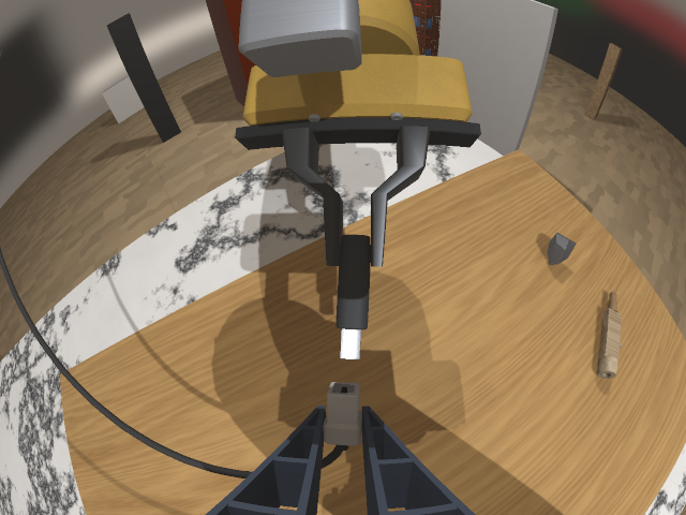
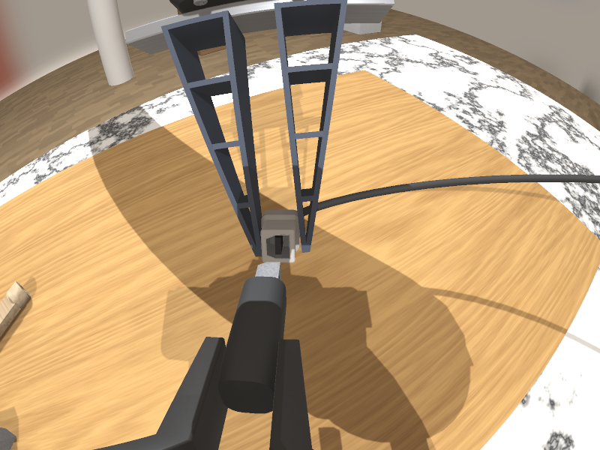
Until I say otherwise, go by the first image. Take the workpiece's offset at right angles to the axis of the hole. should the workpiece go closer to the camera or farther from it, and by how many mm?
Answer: closer to the camera, 3.8 mm

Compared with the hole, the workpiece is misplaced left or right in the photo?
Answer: Right

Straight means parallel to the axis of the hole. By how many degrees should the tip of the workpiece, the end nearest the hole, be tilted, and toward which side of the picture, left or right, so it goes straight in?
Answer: 2.0° to the right

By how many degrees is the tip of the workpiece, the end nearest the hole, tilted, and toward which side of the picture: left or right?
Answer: 2.0° to the left

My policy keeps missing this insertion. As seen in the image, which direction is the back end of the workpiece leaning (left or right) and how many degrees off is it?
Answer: Right, 2.0 degrees

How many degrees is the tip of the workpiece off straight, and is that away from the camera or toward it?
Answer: 7.8°, toward the camera

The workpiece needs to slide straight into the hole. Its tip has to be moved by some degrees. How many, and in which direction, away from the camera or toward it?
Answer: 7.8 degrees, away from the camera.

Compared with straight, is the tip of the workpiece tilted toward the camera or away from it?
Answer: The tip is tilted 7.8° toward the camera.
